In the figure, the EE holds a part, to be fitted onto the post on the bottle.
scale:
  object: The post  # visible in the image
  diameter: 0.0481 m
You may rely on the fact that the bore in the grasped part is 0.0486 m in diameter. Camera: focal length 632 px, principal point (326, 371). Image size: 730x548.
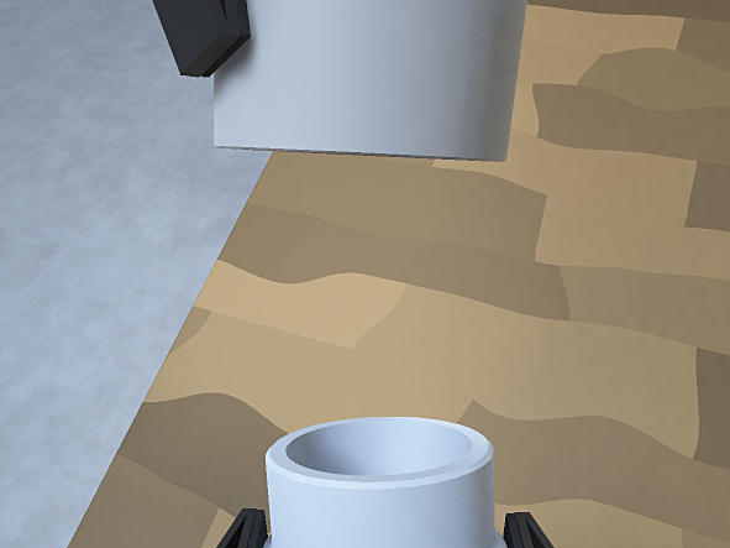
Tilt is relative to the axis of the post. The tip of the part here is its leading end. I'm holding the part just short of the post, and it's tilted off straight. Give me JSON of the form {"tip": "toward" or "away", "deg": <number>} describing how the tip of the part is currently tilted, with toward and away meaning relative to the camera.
{"tip": "away", "deg": 8.3}
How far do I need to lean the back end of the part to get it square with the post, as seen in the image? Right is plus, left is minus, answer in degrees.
-6.5°
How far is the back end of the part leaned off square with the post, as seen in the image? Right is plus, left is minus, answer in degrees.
6.5°
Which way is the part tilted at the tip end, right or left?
Left
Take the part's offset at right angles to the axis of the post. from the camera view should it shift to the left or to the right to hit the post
to the right
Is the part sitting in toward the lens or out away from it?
in
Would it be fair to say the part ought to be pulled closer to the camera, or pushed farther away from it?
pushed
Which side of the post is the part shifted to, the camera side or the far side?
The camera side, 8.2 mm.
